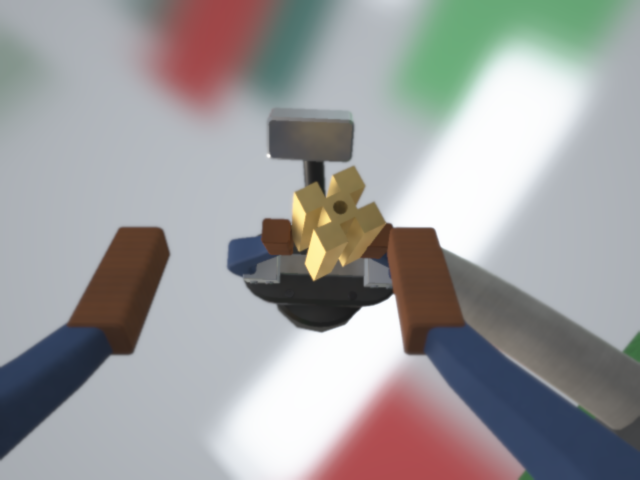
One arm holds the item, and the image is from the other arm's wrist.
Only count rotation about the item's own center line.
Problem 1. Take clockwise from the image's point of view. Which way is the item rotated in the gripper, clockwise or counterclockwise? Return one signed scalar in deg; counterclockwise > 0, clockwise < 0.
29
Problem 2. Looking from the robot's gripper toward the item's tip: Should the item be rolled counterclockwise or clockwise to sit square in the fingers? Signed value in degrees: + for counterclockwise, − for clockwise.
29
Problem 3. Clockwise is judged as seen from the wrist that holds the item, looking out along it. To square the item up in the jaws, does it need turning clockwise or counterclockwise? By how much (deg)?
Counterclockwise, 29°
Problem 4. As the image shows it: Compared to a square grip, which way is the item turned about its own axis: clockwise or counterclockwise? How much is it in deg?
Counterclockwise, 29°
